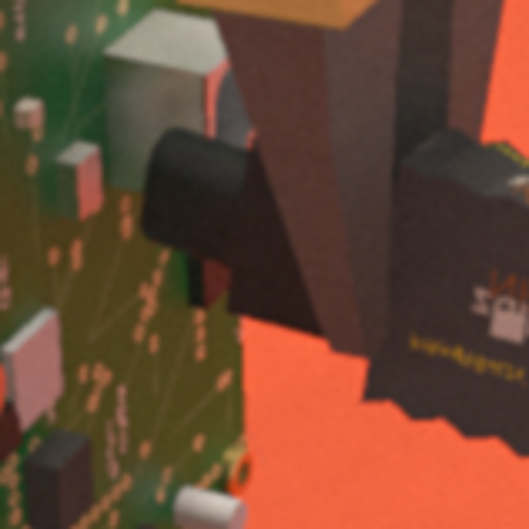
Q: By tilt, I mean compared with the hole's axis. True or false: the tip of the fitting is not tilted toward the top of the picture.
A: False
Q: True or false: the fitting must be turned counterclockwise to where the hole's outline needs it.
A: True
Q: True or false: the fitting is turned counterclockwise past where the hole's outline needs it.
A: False
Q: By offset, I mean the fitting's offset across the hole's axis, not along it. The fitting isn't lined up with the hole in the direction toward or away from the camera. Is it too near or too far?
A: Too near
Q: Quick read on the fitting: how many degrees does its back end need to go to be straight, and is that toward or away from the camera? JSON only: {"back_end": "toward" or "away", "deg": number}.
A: {"back_end": "toward", "deg": 2.9}
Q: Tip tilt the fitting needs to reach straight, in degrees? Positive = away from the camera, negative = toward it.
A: +2.9°
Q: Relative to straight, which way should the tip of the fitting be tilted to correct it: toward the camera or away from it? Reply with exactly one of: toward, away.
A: away
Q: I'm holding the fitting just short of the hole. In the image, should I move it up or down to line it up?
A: up
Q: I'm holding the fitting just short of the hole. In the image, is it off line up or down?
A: down
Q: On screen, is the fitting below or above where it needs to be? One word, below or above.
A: below
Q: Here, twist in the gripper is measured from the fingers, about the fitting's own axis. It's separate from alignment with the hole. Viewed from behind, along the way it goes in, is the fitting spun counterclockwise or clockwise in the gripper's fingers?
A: clockwise
